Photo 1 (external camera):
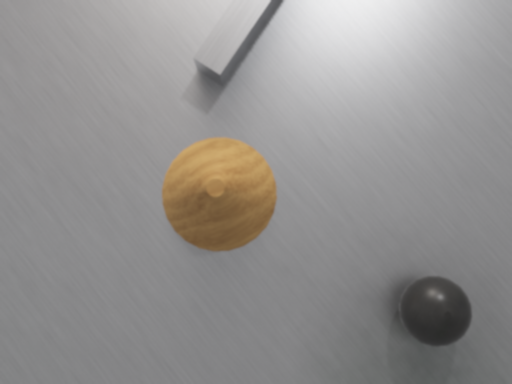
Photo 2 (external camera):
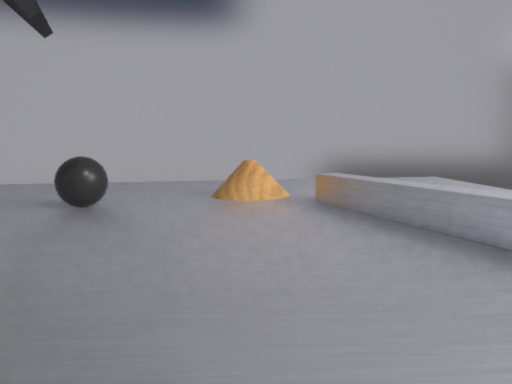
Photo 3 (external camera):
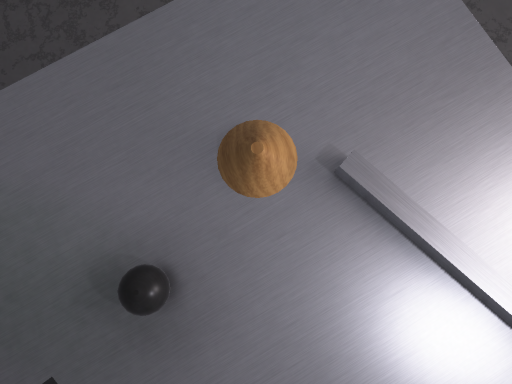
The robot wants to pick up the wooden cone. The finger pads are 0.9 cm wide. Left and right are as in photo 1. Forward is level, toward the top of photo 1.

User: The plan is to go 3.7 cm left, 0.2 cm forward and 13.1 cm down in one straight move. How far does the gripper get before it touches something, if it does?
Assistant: About 11.1 cm
